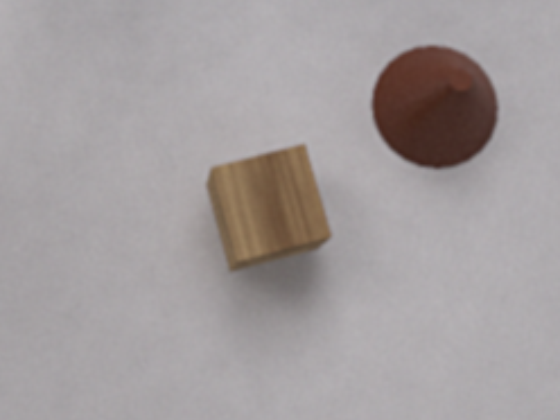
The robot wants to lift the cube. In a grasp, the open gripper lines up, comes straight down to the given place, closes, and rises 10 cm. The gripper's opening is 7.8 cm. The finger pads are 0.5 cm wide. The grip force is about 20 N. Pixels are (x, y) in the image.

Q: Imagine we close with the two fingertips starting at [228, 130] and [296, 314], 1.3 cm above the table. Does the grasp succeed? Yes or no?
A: Yes
